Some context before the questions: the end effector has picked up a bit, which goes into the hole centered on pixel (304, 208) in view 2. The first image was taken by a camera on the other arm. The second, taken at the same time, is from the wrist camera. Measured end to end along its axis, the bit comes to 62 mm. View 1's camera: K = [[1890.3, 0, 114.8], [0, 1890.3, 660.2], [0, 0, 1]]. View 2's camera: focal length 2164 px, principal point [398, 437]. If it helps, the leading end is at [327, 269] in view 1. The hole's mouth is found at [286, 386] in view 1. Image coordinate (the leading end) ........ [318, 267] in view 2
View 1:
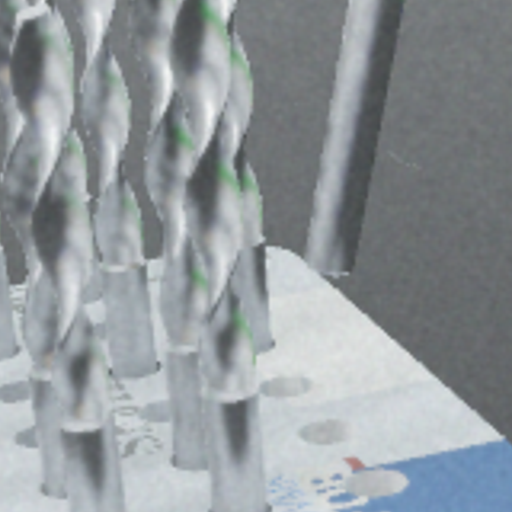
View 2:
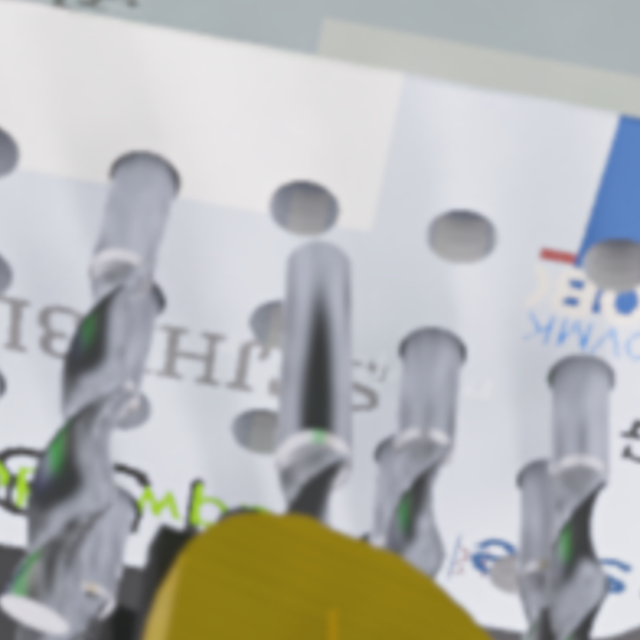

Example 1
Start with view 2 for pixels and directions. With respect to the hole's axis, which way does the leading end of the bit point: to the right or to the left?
Left

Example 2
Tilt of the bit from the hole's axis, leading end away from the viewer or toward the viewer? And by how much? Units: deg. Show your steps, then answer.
If it were straight, the bit would be seen about 41° from end-on
It's seen about 28° from end-on
Its tail end leans 41 - 28 = 13° toward the viewer, so its leading end points away from the viewer
Final answer: 13° away

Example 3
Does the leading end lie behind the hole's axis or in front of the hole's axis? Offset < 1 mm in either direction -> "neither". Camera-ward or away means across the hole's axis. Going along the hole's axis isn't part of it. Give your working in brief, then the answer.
View 2: leading end at [318, 267], hole at [304, 208]
View 1: leading end at [327, 269], hole at [286, 386]
Let g be the gap along the axis, d the offset away from view 2's camera, and s the offset to the right in view 2
s ≈ 1.8 mm
In view 2 it looks 4.2 mm out along the axis: 0.63 g + 0.78 d - 0.01 s = 4.2
In view 1 it looks 11.3 mm out along the axis: 0.93 g - 0.12 d - 0.36 s = 11.3
Solving: g = 12.3 mm, d = -4.5 mm
Final answer: In front
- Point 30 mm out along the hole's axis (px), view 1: [265, 97]
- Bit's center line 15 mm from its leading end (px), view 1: [355, 120]
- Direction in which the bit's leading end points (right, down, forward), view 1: [-0.12, 0.86, 0.50]
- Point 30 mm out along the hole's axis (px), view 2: [260, 470]
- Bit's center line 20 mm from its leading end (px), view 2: [315, 404]
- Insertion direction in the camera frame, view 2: [0.07, -0.70, 0.71]
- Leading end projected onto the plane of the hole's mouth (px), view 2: [334, 167]
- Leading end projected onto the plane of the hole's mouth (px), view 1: [334, 383]

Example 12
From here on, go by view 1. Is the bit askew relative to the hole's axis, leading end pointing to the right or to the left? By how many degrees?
13° left
